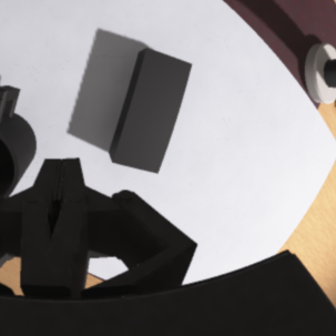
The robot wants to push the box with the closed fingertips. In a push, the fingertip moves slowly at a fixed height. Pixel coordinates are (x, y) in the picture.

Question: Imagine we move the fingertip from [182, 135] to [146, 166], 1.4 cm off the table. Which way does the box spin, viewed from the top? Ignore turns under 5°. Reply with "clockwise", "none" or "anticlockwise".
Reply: clockwise
